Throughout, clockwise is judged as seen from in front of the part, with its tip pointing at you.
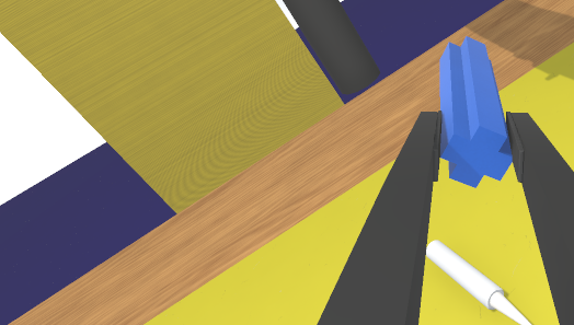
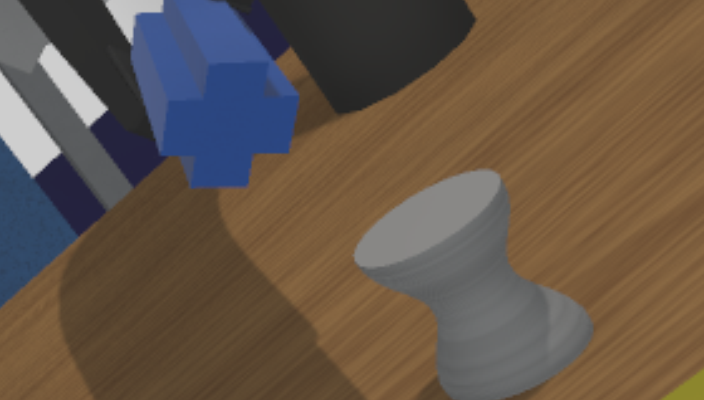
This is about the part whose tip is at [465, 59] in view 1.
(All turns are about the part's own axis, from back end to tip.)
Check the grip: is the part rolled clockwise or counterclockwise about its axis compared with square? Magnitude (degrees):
counterclockwise, 25°
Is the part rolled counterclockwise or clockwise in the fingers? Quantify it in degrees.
counterclockwise, 25°
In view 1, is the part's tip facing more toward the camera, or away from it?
away
